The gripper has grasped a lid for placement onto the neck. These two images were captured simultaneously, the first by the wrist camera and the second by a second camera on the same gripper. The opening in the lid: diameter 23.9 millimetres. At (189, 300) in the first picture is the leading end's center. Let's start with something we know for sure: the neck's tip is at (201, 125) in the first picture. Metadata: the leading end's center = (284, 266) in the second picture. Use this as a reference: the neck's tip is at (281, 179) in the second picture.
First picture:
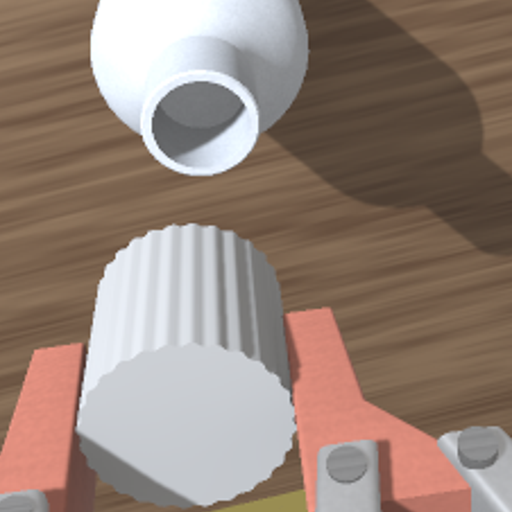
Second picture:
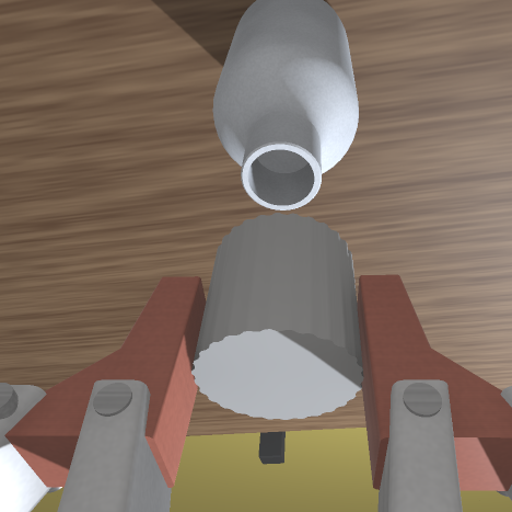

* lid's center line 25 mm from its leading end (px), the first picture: (188, 423)
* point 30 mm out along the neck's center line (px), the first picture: (201, 210)
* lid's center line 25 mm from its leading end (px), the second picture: (278, 375)
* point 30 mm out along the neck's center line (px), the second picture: (275, 252)
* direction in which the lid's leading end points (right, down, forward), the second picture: [0.02, -0.71, 0.70]
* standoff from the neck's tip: 42.5 mm
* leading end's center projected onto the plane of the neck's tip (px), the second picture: (290, 154)
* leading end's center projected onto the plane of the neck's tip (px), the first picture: (191, 162)
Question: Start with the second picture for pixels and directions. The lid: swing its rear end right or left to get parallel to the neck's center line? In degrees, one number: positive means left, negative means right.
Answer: 0
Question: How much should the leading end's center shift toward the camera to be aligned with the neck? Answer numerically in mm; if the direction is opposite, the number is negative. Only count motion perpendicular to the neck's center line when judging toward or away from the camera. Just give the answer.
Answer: -8.0
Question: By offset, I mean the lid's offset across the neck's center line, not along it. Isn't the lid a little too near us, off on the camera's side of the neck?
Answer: Yes
